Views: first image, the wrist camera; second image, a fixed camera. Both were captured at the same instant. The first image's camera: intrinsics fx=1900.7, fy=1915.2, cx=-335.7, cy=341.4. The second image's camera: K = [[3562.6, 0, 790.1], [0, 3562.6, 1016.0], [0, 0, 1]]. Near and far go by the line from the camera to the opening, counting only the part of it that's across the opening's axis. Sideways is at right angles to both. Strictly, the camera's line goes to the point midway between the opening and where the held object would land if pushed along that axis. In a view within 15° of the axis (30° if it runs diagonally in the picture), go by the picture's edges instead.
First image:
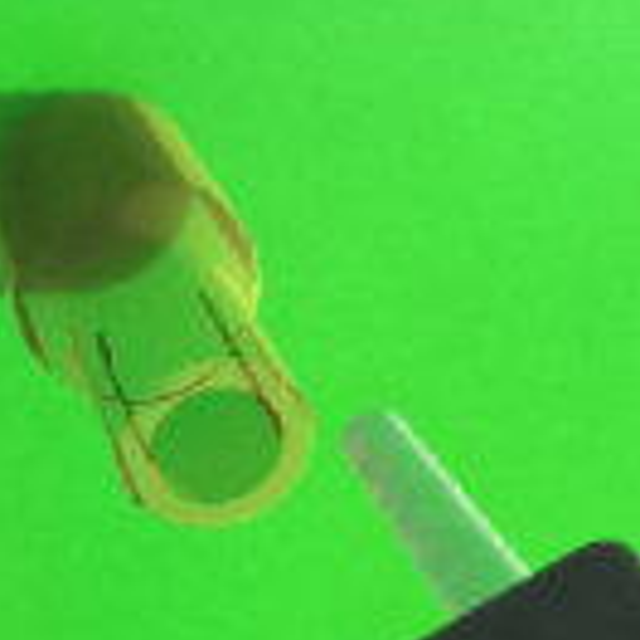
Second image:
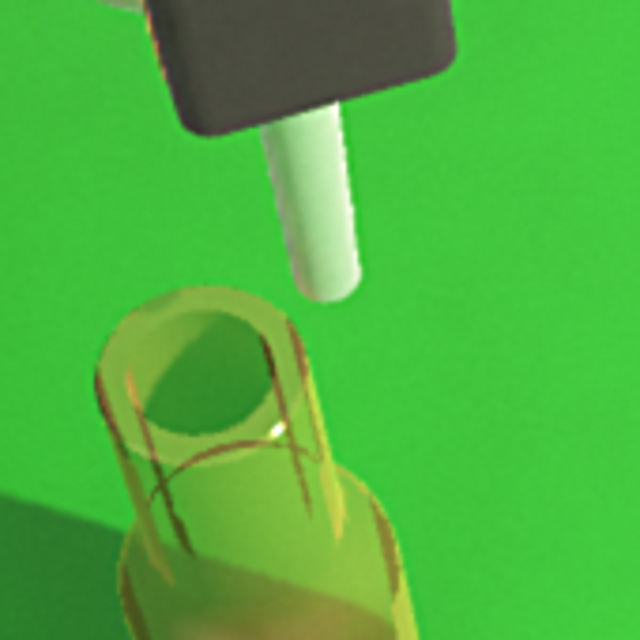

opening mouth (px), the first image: [216, 447]
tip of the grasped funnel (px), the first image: [373, 437]
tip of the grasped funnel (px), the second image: [326, 274]
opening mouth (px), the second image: [200, 372]
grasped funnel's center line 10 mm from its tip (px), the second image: [312, 197]
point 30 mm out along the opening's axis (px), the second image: [134, 146]
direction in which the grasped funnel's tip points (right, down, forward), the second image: [-0.02, 0.40, 0.92]
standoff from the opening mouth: 10 mm
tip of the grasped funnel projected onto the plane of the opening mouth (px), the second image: [341, 343]
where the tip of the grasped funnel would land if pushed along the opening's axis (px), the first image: [336, 382]
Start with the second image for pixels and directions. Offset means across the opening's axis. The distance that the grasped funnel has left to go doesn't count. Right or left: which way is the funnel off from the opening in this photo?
It's off to the right.
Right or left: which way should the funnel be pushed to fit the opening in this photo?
It should be pushed to the left.
